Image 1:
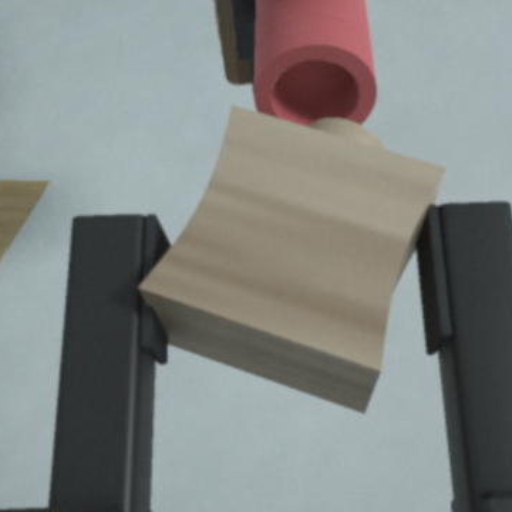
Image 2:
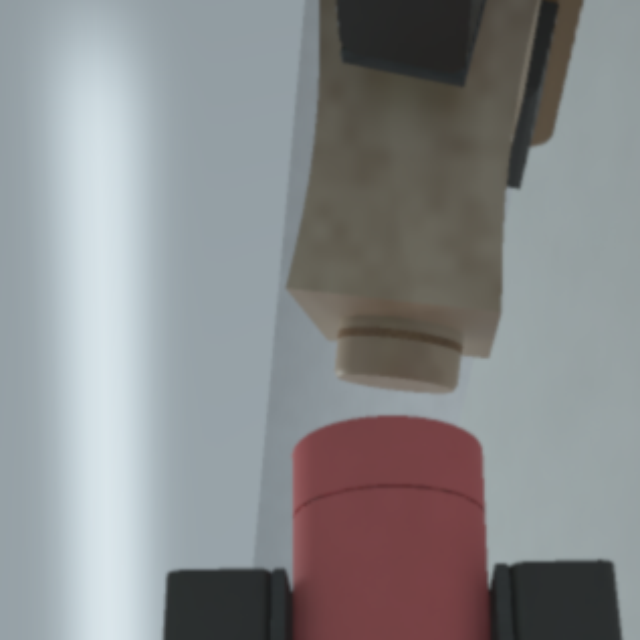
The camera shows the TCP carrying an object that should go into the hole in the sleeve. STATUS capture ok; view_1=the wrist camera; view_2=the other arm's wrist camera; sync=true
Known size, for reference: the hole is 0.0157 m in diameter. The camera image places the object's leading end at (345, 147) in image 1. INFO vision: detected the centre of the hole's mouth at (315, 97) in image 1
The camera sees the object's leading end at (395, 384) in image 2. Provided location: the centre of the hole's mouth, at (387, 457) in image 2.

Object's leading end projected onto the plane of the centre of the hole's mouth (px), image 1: (341, 101)
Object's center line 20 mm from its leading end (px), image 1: (306, 243)
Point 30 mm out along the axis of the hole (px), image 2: (382, 228)
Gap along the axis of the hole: 11.7 mm
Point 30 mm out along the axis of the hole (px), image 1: (321, 226)
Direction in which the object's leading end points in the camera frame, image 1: [0.34, -0.85, 0.40]
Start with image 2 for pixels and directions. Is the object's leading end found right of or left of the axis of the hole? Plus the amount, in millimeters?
1.2 mm right
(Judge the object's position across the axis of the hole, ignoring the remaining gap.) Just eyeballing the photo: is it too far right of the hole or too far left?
It's too far right.
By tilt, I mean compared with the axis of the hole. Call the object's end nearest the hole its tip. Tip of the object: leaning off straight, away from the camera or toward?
Away
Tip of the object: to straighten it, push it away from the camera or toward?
Toward
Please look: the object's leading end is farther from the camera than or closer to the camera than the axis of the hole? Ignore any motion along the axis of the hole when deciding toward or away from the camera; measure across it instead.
Farther
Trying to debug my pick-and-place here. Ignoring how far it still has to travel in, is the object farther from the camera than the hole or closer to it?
Farther
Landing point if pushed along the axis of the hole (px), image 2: (397, 473)
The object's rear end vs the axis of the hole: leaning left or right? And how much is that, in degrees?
8° right
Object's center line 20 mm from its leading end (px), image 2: (414, 213)
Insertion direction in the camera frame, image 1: [-0.02, -0.83, 0.55]
